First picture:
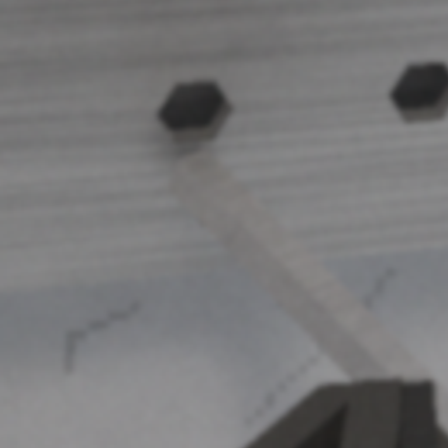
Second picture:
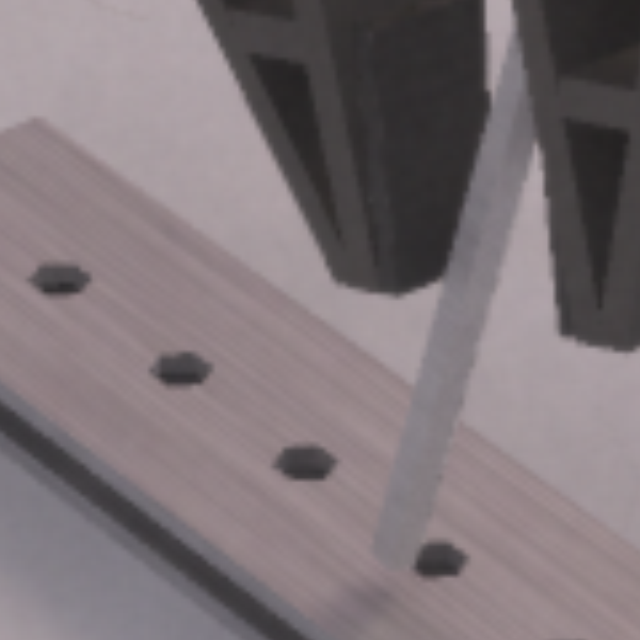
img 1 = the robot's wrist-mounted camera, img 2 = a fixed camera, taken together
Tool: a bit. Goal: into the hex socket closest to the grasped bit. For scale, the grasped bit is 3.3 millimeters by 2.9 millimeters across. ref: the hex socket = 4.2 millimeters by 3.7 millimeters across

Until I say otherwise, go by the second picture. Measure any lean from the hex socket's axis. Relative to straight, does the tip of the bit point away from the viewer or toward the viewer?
away
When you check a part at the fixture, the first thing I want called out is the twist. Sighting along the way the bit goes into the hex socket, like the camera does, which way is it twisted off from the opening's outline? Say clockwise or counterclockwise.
counterclockwise
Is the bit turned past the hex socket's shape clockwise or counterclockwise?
counterclockwise
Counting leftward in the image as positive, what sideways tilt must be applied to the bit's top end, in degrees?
9°
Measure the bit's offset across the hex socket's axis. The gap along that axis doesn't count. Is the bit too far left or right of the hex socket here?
left
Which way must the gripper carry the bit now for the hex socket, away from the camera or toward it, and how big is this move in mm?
Away from the camera, 2 mm.
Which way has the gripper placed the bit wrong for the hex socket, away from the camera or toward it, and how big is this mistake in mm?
Toward the camera, 2 mm.
